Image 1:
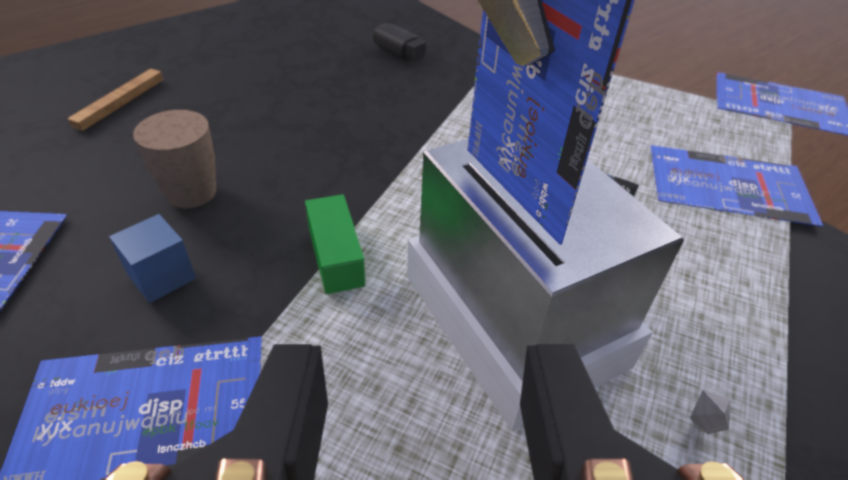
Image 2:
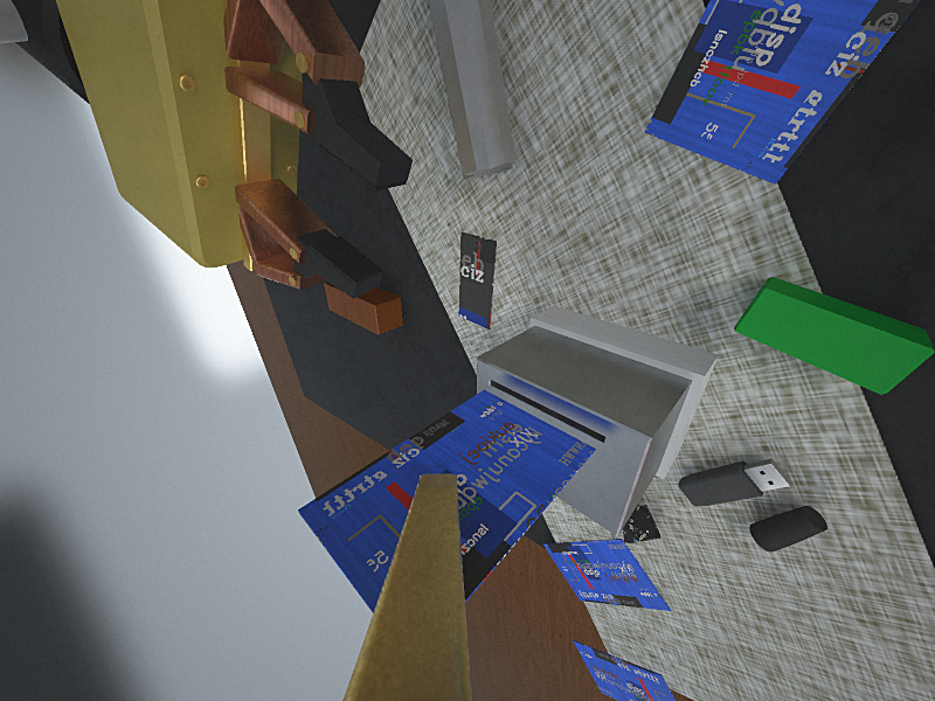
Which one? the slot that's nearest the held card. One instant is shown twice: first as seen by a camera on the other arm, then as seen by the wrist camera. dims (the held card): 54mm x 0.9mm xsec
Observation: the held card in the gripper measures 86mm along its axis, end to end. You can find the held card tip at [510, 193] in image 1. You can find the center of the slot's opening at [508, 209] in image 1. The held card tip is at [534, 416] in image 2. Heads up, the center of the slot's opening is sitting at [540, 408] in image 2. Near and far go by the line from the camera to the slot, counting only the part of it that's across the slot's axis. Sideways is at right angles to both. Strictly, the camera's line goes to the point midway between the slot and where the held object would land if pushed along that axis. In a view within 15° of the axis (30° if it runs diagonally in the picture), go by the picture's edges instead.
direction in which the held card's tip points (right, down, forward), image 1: [-0.04, 0.71, 0.70]
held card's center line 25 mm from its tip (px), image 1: [522, 129]
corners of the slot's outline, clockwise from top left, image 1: [462, 165], [469, 163], [564, 262], [556, 265]
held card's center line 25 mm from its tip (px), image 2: [495, 448]
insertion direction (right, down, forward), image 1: [-0.04, 0.71, 0.70]
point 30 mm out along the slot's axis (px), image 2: [495, 445]
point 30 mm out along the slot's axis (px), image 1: [523, 135]

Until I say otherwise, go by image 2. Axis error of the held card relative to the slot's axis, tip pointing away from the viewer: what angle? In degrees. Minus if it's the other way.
0
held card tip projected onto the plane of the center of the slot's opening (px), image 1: [507, 207]

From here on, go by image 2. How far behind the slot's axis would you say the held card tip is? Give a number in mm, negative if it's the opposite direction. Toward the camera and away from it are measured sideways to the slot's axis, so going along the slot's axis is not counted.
0
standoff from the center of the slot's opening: 6 mm
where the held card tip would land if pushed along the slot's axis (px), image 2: [542, 409]

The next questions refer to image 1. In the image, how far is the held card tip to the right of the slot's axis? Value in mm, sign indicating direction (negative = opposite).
0
